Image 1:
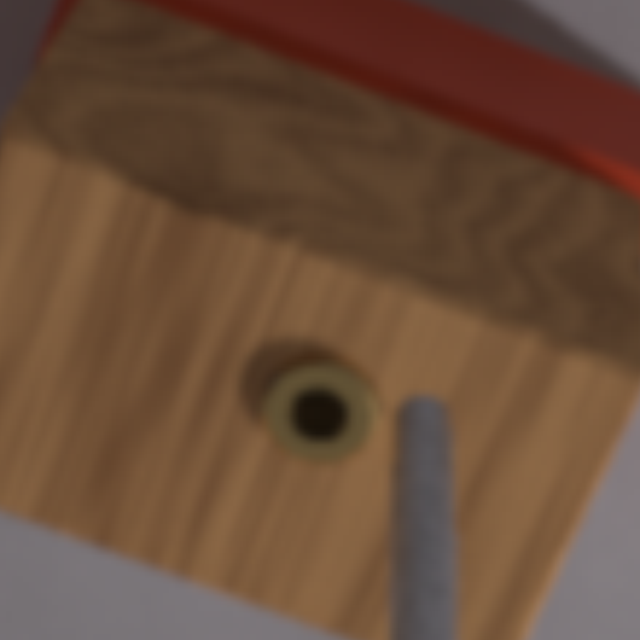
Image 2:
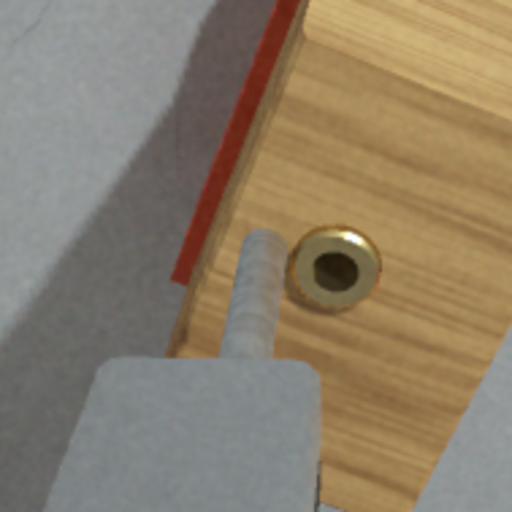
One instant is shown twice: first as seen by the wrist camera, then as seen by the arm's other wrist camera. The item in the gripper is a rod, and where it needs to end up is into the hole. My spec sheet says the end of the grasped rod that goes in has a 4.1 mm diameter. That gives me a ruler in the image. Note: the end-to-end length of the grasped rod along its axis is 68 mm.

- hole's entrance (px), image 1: (318, 415)
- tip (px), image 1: (422, 421)
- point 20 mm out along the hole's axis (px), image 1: (285, 550)
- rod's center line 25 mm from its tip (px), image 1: (423, 631)
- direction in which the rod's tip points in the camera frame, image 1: [-0.02, -0.44, 0.90]
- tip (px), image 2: (264, 249)
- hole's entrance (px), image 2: (335, 272)
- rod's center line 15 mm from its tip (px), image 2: (250, 329)
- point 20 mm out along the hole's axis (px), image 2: (311, 389)
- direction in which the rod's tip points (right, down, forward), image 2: [0.02, -0.48, 0.88]
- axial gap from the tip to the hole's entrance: 10.7 mm
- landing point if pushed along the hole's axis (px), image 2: (279, 193)
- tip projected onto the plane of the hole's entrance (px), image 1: (432, 354)

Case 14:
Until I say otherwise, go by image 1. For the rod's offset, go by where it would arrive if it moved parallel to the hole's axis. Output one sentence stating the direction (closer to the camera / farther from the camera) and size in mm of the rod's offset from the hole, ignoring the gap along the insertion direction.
The rod is 6.6 mm closer to the camera.

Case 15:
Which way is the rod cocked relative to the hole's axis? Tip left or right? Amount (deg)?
left, 5°

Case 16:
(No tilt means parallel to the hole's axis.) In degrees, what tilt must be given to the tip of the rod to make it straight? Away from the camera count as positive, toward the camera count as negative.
+3°

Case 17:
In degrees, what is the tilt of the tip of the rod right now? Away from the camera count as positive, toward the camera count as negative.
-3°

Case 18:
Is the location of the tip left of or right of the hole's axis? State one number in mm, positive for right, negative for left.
7.2

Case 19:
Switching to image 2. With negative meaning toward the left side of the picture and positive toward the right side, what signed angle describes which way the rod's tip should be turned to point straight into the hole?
+2°

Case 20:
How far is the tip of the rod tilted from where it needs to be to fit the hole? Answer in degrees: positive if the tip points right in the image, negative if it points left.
-2°

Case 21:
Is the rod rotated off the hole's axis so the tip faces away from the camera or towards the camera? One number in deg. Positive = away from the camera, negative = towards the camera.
5

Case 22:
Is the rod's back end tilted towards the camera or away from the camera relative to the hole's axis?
towards
